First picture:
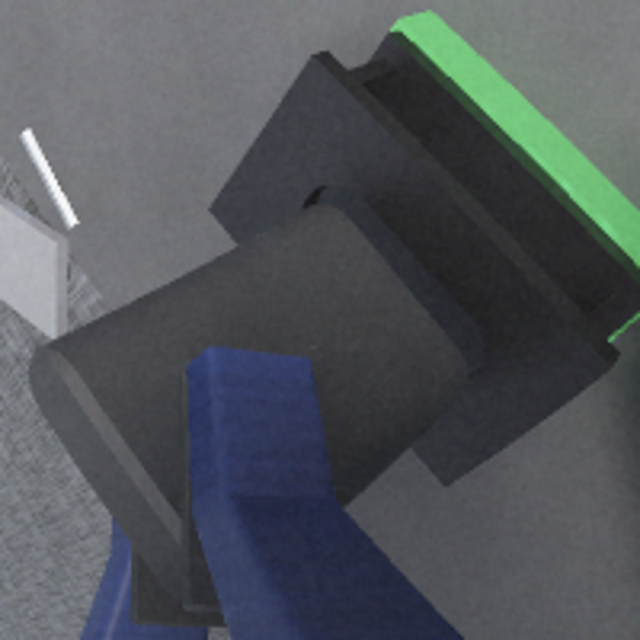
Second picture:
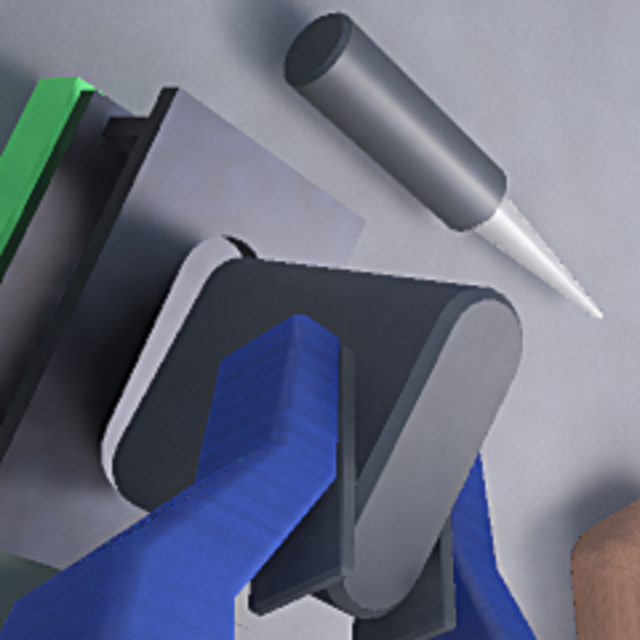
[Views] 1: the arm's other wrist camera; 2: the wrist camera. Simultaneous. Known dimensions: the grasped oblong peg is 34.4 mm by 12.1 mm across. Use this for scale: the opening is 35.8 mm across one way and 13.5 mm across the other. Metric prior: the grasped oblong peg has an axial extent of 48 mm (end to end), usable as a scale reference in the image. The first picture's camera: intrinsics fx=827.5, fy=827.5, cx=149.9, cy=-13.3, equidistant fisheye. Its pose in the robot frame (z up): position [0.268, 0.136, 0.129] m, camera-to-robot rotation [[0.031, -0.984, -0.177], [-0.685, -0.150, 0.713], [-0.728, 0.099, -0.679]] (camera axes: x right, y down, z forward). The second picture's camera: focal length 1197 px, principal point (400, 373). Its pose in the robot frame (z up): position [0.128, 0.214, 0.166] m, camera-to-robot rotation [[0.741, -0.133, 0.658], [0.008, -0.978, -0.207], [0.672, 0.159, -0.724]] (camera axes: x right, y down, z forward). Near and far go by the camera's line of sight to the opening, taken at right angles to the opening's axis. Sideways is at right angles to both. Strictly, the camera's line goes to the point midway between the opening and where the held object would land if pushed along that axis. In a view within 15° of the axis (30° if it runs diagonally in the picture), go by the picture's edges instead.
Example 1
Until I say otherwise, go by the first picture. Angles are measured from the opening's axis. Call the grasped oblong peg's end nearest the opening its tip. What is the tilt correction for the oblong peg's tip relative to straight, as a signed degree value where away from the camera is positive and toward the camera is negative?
+4.5°

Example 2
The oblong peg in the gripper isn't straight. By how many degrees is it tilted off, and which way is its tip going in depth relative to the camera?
4.5°, tip toward the camera

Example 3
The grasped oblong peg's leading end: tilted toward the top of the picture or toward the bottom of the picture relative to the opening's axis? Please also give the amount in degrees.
1.4° up

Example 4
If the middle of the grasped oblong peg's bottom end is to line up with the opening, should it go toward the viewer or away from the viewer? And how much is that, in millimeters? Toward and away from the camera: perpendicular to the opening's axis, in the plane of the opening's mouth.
0.2 mm away

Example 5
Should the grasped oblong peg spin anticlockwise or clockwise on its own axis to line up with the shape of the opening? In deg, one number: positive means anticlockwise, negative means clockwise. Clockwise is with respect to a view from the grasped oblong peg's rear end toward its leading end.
3.8

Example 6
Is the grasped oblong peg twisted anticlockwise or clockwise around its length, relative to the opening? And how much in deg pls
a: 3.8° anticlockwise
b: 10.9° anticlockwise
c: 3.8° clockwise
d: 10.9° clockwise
c
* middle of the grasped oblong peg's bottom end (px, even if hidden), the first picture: (384, 301)
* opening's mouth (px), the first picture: (388, 286)
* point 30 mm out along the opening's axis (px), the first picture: (250, 379)
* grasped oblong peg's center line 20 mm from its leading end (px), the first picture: (290, 371)
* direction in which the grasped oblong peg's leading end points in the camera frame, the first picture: [0.75, -0.17, 0.64]
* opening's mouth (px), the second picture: (186, 366)
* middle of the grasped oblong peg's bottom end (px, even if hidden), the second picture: (195, 380)
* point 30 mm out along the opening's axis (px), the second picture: (335, 408)
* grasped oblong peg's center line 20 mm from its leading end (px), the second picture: (280, 406)
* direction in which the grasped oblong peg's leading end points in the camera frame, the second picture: [-0.61, -0.14, 0.78]
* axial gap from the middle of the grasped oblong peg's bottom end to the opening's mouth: 3.1 mm
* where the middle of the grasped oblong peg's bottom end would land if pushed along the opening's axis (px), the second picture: (182, 376)
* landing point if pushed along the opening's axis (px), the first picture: (395, 293)

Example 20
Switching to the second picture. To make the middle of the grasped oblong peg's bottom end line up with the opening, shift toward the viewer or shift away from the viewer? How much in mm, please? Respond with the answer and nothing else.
0.2 mm away
